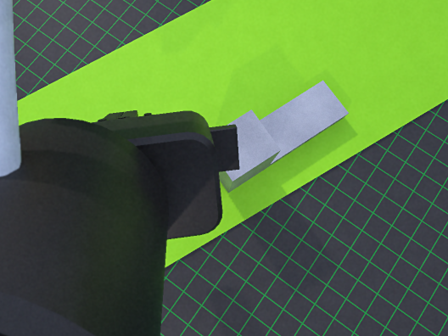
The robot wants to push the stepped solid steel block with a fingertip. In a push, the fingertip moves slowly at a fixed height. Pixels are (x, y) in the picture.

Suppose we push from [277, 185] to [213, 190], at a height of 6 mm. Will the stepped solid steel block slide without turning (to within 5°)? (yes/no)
no
